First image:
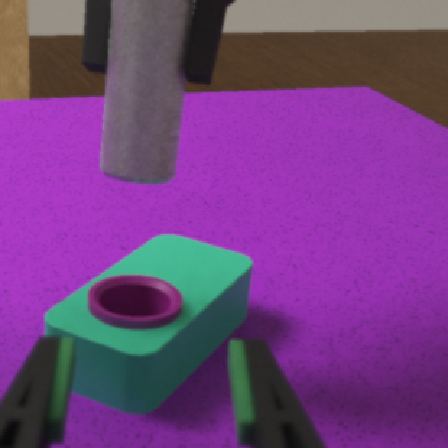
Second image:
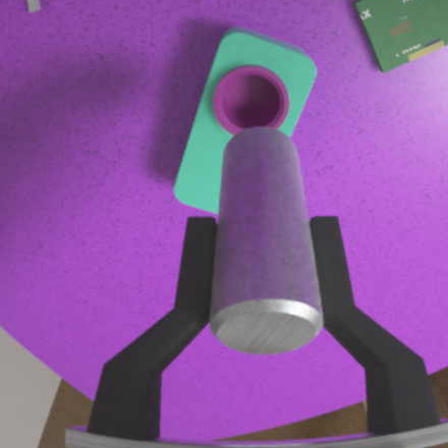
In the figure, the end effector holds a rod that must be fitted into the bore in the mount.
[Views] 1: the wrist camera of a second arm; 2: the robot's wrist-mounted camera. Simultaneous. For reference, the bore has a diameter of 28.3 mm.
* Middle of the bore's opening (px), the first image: (135, 296)
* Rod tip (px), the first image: (137, 177)
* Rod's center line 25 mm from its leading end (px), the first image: (143, 107)
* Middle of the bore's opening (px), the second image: (251, 104)
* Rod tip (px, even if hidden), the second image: (260, 155)
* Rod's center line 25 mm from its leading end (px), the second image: (262, 200)
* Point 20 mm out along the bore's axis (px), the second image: (251, 117)
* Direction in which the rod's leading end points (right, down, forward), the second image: [0.01, -0.61, 0.79]
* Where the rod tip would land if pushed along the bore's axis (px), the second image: (256, 114)
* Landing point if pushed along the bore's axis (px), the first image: (131, 288)
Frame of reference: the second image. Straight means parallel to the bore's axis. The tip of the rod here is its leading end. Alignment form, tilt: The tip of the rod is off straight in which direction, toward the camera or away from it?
The tip is off straight by 11° toward the camera.
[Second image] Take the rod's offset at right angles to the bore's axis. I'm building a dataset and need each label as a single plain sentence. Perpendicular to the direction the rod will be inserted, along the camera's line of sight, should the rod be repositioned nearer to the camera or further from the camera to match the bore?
It should be repositioned nearer to the camera.
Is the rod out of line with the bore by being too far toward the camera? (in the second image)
No
